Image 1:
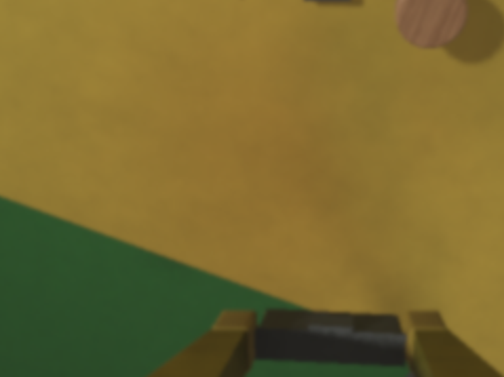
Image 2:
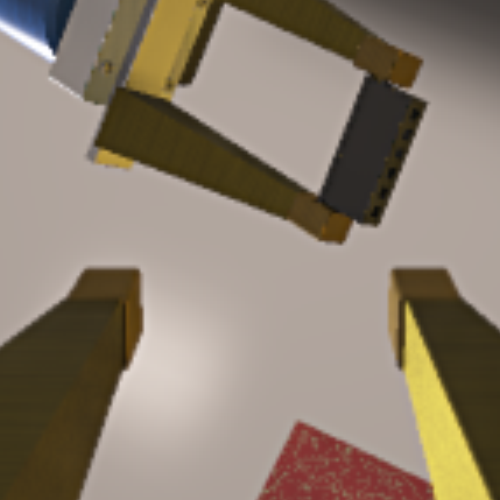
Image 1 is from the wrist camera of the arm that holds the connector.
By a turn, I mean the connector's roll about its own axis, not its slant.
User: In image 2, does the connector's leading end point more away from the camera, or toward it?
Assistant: toward
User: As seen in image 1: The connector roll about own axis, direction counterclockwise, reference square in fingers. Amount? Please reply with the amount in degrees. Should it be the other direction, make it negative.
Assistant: -3
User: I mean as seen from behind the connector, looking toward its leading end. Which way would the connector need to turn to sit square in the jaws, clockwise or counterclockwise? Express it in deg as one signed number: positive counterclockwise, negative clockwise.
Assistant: 3
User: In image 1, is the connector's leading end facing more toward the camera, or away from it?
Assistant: away
